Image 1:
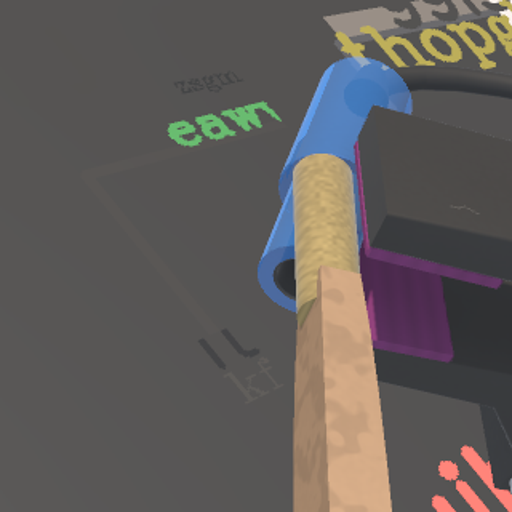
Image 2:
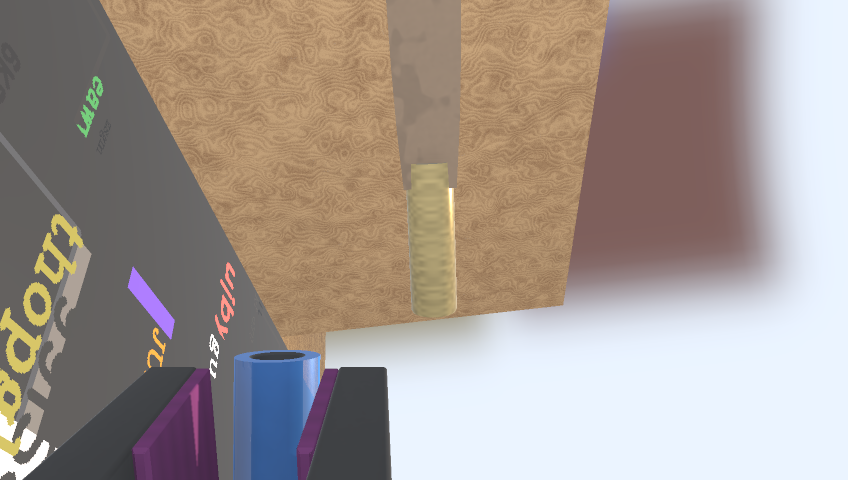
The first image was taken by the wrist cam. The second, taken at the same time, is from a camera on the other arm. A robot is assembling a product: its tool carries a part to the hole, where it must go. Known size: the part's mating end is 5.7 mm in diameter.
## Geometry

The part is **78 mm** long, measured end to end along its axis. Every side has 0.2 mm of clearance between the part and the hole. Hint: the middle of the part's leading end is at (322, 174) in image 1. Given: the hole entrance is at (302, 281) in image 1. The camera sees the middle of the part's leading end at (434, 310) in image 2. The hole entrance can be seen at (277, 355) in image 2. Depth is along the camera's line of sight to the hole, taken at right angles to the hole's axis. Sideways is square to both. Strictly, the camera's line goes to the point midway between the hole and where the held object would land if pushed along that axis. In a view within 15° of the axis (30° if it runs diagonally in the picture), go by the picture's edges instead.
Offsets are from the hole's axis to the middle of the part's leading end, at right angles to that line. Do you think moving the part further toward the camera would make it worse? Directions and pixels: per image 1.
Yes
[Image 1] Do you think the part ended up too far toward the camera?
Yes
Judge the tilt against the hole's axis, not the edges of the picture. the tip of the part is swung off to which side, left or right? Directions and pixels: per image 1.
left
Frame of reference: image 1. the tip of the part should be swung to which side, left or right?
right
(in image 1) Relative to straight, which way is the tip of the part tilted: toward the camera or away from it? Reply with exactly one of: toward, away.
toward
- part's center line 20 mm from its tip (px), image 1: (331, 329)
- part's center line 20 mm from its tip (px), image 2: (428, 148)
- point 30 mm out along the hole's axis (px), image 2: (279, 106)
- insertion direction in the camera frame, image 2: [0.00, 1.00, -0.03]
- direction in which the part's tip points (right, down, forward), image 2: [0.04, 0.97, 0.23]
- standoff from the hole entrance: 5.2 mm
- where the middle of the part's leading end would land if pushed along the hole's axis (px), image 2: (434, 352)
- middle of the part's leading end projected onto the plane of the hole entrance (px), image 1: (333, 145)
